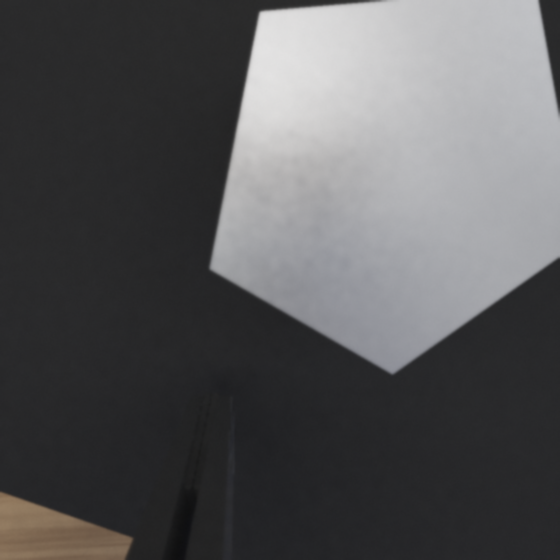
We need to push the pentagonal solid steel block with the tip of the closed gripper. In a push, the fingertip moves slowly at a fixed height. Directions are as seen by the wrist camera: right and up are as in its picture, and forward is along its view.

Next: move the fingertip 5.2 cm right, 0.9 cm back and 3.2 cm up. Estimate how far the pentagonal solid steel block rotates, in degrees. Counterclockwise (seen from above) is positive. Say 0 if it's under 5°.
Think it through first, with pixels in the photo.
The push goes from (214, 408) to (403, 300).
In the photo, it goes mostly right.
The center of mass is at (372, 189).
The push's line passes below the center of mass.
Pushing right, below the center of mass, turns it counterclockwise.
Answer: 25

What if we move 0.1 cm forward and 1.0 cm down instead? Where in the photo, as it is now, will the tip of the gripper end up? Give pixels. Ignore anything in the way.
(215, 442)

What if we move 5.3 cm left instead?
(33, 408)

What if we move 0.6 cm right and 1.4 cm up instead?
(234, 360)
